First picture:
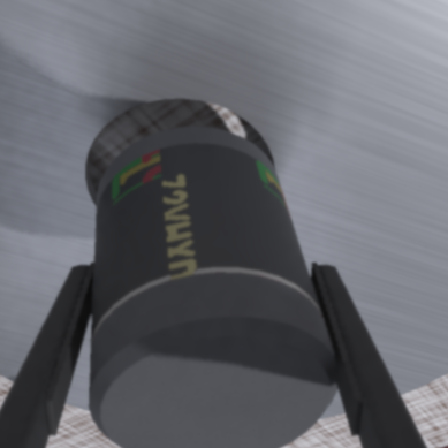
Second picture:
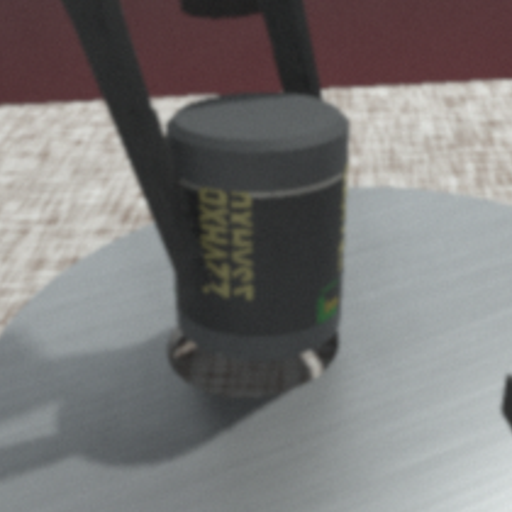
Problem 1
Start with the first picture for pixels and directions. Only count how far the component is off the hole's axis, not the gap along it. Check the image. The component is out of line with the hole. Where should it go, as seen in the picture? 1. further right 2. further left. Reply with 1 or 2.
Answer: 2
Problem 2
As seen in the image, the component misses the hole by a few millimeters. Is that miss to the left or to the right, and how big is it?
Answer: To the right, 2 mm
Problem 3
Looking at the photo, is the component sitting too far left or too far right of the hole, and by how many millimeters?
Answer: Too far right, 2 mm
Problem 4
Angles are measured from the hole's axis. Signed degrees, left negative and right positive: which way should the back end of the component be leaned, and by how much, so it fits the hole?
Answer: -6°
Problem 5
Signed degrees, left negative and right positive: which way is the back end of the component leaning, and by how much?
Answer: +6°
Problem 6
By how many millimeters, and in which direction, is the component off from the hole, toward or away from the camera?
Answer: 1 mm away from the camera
